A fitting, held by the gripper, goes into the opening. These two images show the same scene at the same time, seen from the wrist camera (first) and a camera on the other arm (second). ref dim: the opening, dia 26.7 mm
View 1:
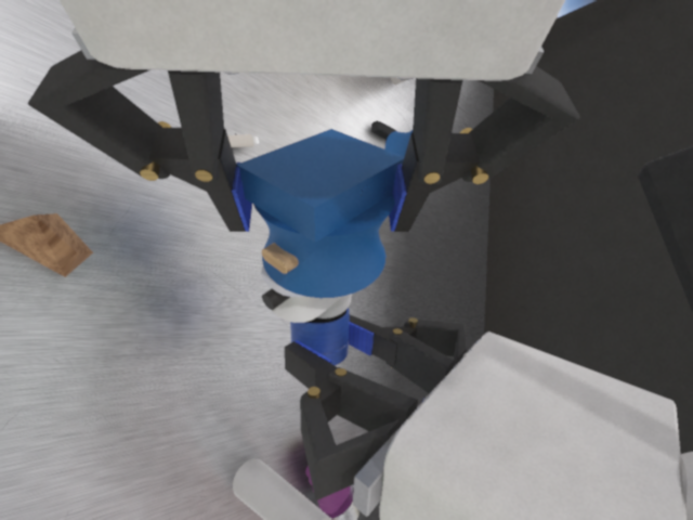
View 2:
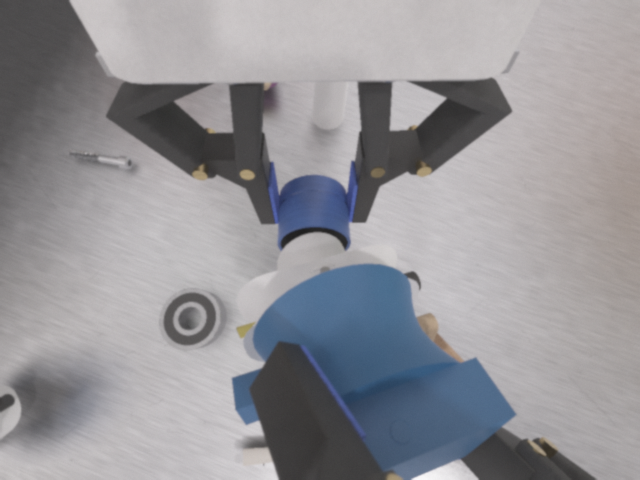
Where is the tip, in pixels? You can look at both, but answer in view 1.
(324, 298)

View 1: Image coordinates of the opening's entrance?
(319, 309)

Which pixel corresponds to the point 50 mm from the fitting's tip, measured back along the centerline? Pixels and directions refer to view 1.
(324, 212)

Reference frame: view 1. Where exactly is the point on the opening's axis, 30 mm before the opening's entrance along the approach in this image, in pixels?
(319, 251)

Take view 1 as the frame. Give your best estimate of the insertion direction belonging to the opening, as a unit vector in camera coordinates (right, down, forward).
[-0.02, 0.95, 0.32]

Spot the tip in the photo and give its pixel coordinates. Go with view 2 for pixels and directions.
(309, 257)

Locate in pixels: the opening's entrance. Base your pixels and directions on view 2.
(314, 244)

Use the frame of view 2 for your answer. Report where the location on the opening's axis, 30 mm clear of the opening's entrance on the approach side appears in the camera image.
(315, 319)

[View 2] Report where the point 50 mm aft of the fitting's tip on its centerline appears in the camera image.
(361, 384)

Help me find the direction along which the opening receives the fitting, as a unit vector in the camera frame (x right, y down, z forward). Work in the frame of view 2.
[-0.03, -0.87, 0.49]

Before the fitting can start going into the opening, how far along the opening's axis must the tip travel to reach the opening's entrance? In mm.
6.3 mm

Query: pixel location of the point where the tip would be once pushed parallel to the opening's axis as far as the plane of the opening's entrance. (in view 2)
(309, 242)

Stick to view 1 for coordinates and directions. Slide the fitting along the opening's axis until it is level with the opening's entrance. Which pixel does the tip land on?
(324, 309)

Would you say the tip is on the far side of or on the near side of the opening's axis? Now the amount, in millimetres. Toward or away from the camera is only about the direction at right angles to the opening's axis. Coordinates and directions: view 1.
far side, 0.1 mm

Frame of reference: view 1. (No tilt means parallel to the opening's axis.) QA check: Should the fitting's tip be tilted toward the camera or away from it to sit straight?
The tip should be tilted 23° toward the camera.

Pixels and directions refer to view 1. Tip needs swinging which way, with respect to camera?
Toward the camera.

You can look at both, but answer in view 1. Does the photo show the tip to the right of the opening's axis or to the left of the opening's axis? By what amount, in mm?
right, 2.4 mm

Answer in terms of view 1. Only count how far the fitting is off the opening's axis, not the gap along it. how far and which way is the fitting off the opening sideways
2.4 mm right
